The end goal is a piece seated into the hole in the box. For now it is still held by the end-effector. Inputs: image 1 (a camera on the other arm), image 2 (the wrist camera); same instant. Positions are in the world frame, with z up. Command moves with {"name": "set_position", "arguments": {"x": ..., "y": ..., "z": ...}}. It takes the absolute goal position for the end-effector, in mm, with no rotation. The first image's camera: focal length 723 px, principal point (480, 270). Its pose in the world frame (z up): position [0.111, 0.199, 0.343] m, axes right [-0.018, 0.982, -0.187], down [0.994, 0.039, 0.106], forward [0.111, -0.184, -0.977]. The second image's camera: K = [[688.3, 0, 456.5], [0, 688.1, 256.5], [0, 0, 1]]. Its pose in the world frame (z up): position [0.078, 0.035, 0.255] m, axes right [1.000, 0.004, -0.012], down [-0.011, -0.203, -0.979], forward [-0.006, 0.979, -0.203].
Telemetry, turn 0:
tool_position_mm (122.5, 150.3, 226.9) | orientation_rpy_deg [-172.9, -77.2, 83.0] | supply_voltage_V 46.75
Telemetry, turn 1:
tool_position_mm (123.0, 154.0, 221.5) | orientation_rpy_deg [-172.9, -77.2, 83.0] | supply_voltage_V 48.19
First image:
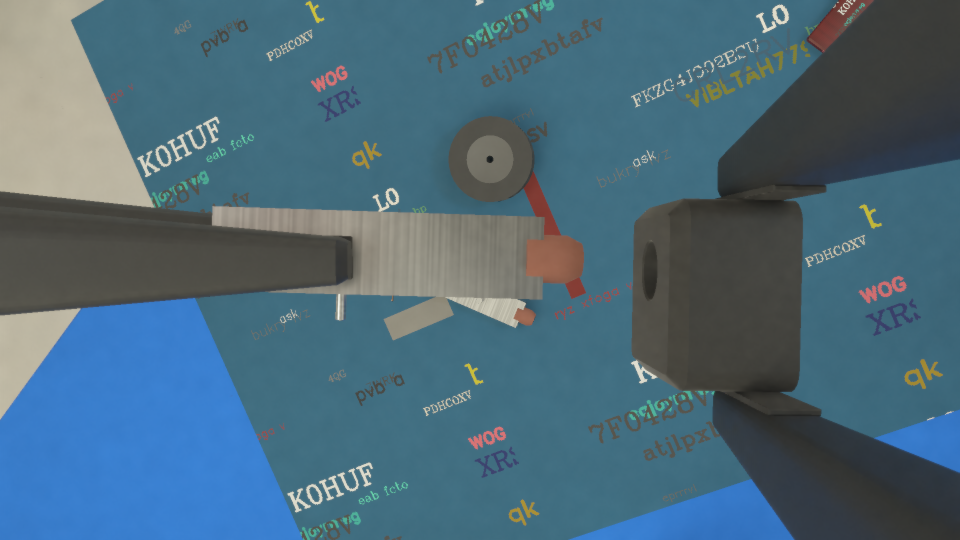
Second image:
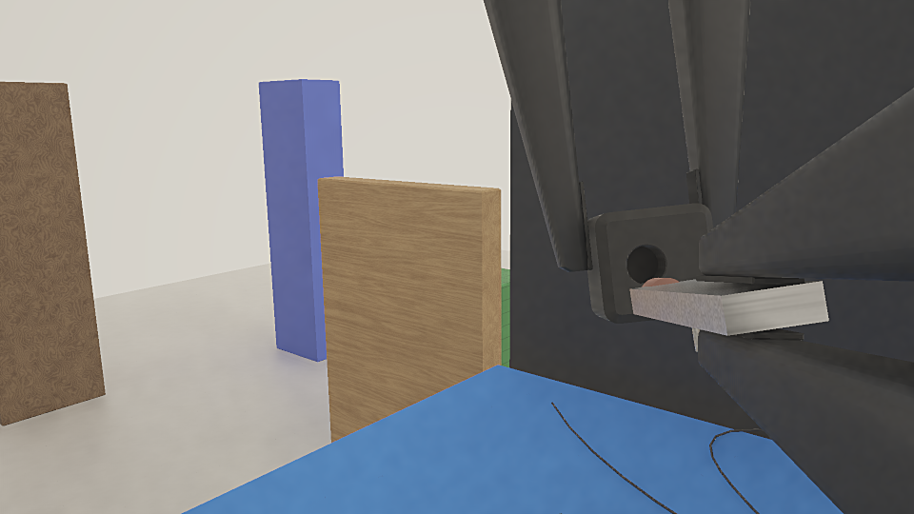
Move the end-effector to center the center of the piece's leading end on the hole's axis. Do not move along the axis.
{"name": "set_position", "arguments": {"x": 123.9, "y": 155.5, "z": 228.6}}
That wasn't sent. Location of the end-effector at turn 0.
(122.5, 150.3, 226.9)
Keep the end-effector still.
{"name": "set_position", "arguments": {"x": 123.0, "y": 154.0, "z": 221.5}}
